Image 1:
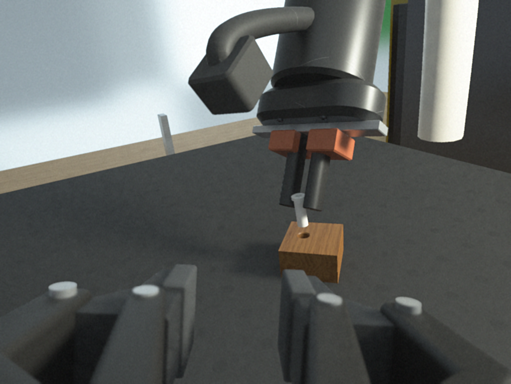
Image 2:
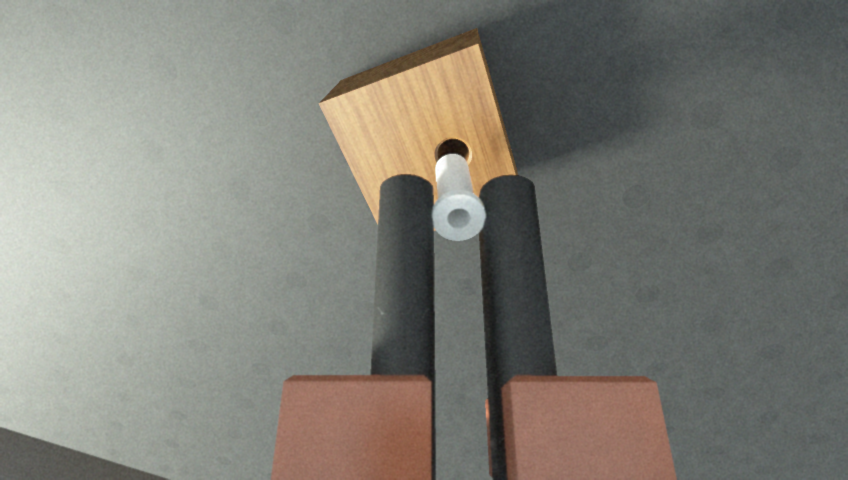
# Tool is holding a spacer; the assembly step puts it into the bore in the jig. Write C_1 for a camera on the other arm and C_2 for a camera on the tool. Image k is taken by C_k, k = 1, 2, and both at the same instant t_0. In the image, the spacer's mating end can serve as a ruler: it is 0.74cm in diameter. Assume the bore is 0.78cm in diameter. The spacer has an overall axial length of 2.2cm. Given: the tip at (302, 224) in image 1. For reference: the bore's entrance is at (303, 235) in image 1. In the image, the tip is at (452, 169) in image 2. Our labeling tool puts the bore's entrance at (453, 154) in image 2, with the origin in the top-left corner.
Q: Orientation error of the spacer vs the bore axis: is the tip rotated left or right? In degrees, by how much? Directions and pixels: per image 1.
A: right, 4.4°
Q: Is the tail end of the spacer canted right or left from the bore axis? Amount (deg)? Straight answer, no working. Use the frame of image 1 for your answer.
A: left, 4.4°
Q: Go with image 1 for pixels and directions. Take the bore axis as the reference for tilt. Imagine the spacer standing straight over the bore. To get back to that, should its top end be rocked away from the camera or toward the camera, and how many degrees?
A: Toward the camera, 2.7 degrees.
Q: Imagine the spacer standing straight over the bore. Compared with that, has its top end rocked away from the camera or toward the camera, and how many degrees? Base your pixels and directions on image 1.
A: Away from the camera, 2.7 degrees.
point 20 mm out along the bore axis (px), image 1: (301, 210)
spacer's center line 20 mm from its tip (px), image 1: (298, 198)
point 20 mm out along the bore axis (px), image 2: (450, 192)
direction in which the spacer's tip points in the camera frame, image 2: [0.00, -0.55, 0.84]
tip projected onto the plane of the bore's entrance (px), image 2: (453, 154)
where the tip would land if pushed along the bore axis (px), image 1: (303, 235)
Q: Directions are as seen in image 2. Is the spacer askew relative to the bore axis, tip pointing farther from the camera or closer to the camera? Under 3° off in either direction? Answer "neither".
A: neither
